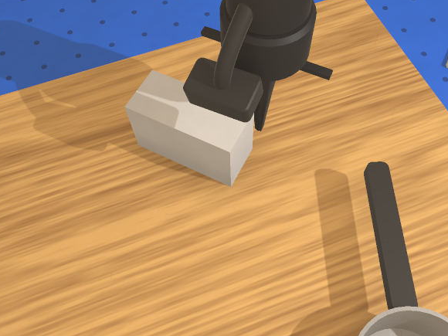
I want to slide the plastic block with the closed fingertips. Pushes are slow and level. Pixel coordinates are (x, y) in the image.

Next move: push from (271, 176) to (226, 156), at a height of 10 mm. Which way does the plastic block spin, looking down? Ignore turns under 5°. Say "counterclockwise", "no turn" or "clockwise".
no turn
